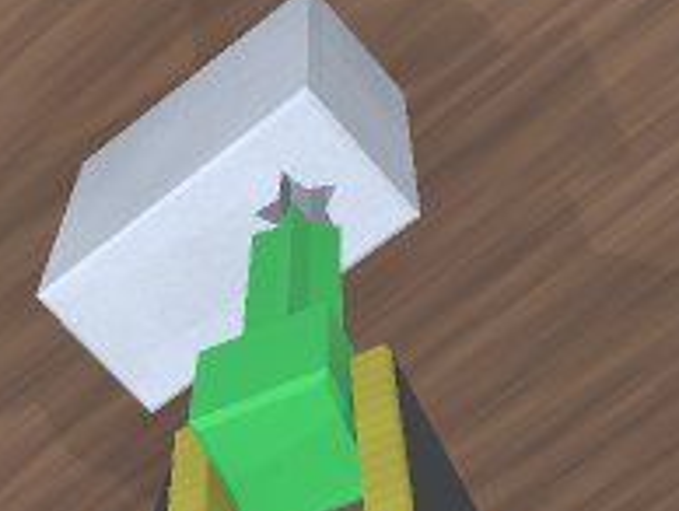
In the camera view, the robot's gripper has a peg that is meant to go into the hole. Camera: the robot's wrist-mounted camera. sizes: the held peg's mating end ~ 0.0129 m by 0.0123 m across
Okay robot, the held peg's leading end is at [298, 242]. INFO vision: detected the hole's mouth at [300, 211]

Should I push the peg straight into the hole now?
Not yet. Roll the peg 15.1 degrees counterclockwise, as seen from its back end. Then push it straight in.
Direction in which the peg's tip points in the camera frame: [0.01, -0.35, 0.94]
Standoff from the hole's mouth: 11.0 mm
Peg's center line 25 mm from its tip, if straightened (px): [295, 323]
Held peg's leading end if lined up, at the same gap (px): [299, 242]
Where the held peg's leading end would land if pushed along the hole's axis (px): [299, 211]
